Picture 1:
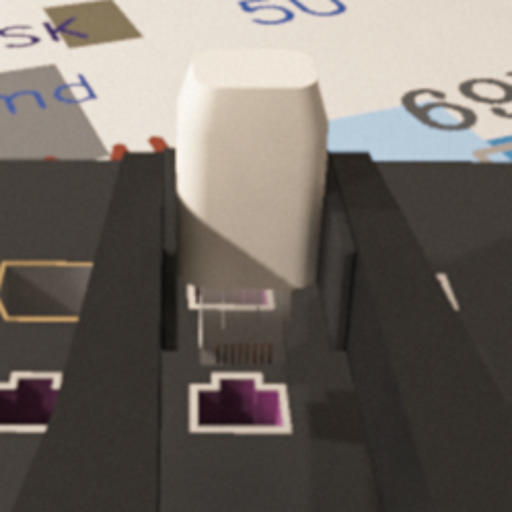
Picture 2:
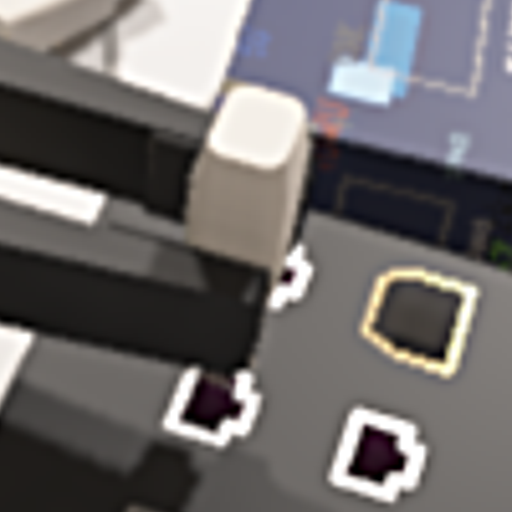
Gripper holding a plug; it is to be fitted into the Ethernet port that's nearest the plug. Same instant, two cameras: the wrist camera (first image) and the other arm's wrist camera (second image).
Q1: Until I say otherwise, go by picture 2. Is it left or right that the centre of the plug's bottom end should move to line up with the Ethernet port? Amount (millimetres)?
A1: 0.1 mm left

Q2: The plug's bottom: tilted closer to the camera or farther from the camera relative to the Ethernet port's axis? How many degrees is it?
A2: 0°
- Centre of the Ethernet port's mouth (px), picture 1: [239, 407]
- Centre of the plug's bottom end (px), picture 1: [241, 349]
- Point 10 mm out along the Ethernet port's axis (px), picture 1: [241, 354]
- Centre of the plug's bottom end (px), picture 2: [217, 353]
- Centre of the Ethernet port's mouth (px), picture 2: [208, 401]
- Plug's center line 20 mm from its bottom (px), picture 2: [235, 254]
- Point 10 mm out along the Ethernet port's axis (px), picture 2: [216, 356]
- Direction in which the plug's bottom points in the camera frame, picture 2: [0.01, 0.65, 0.76]
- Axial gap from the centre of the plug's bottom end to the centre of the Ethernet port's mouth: 10.9 mm
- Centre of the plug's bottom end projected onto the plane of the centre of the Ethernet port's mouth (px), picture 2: [209, 402]
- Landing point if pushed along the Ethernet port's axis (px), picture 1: [239, 407]
